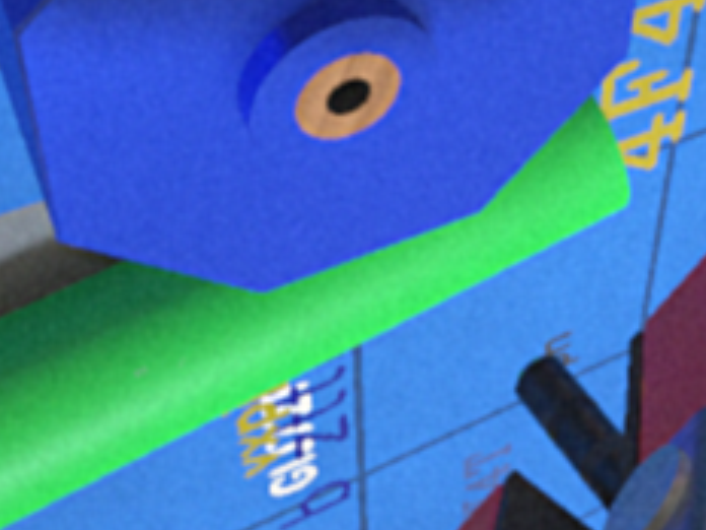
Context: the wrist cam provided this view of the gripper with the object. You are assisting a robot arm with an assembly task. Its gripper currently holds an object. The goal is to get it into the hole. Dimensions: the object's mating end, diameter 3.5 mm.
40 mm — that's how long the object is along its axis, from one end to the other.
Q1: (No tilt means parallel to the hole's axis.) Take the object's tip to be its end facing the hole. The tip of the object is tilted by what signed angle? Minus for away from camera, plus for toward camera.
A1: -5°
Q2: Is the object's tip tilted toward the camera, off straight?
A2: No.
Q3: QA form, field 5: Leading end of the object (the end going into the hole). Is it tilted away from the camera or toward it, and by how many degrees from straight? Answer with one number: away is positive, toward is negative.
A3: 5°
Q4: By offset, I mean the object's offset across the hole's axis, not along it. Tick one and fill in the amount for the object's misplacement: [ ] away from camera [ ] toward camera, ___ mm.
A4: Toward camera, 1.1 mm
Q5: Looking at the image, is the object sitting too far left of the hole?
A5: No
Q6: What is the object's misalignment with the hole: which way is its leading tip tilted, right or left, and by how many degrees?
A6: Left, 7 degrees
